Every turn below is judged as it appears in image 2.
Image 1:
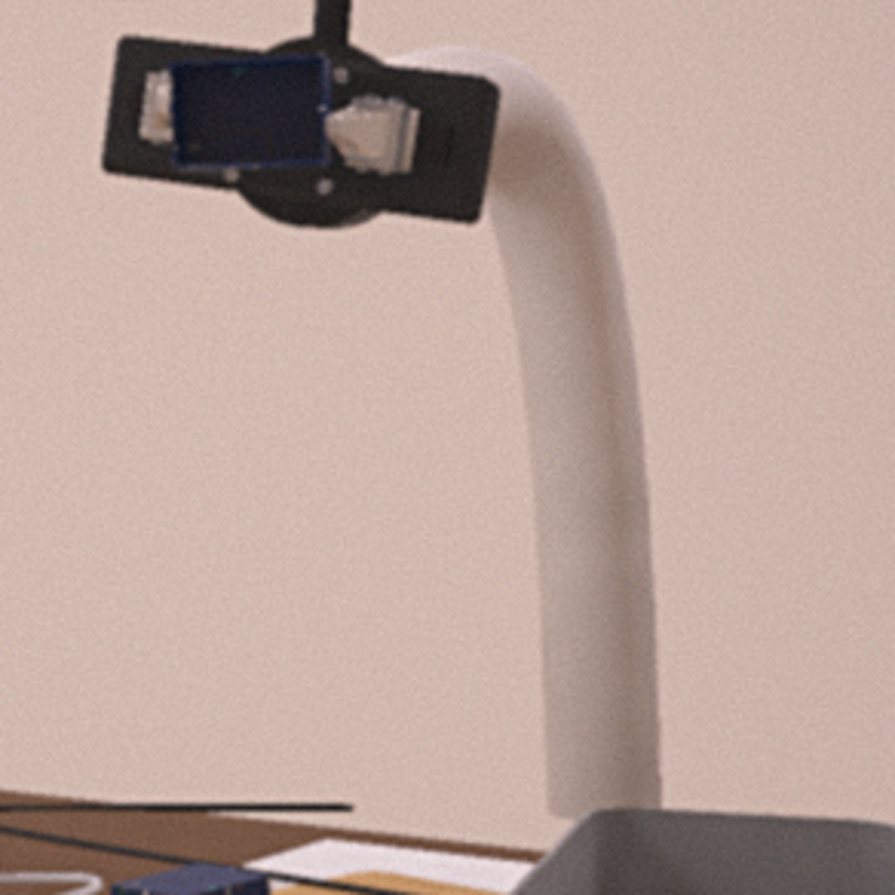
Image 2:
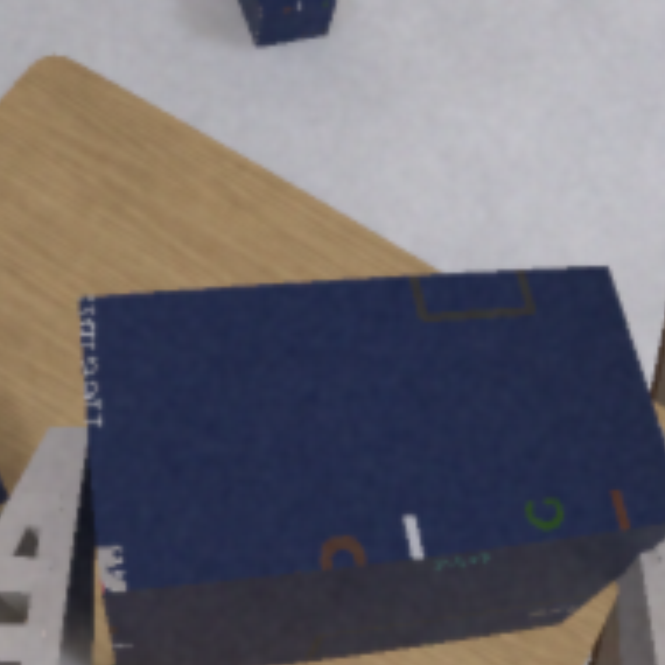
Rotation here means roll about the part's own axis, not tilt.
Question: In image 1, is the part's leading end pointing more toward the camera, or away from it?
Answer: Toward
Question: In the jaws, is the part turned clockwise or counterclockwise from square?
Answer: Clockwise
